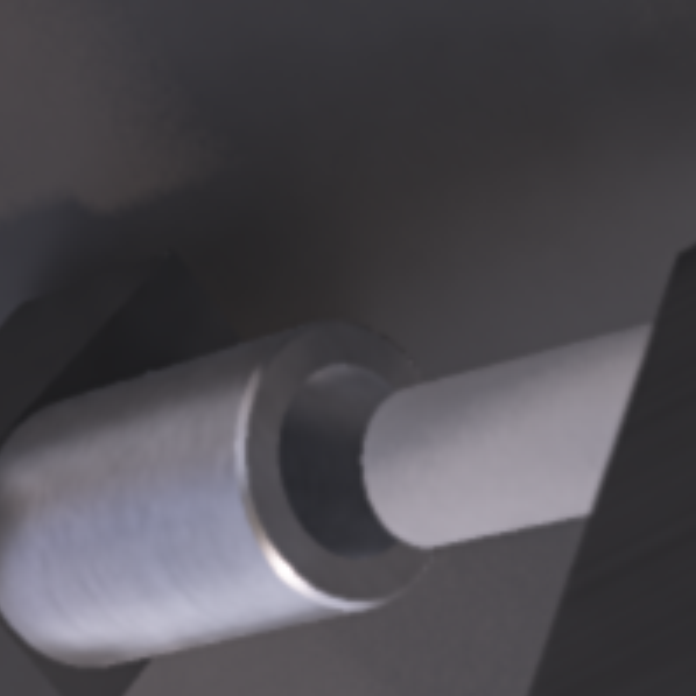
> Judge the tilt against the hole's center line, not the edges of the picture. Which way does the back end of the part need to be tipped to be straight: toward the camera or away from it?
The back end needs to be tipped away from the camera.
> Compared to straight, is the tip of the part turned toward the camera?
No
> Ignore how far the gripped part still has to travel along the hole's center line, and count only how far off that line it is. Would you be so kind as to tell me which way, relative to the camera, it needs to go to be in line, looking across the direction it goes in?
Away from the camera
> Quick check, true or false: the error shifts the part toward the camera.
True
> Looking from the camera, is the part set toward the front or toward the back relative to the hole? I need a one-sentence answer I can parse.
It is set toward the front.
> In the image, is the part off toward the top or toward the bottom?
Bottom
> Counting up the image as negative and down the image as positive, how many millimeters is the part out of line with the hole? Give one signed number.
+1.4 mm
